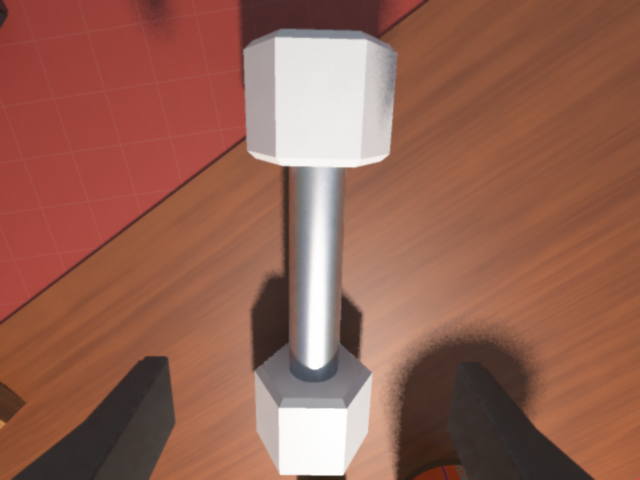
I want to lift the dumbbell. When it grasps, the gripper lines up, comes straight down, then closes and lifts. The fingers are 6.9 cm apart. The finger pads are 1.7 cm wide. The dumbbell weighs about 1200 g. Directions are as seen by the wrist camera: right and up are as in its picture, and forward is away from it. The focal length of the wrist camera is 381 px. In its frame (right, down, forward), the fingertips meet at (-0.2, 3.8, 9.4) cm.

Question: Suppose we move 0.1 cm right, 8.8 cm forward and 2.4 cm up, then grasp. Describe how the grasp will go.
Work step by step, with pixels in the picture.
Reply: Open fingertips: (245, 267) and (389, 270)
Their height above the table: 1.5 cm
Way in: clear.
The fingers overlap it by 2.3 cm from their tips.
Width at the pads: 2.3 cm
Once gripped, the pads press on it head-on.
Weight: about 1200 g
Center of mass: (315, 272), 0.3 cm horizontally from the middle of where it's gripped
The pads can hold that.
Answer: It's held firmly, and lifts cleanly.
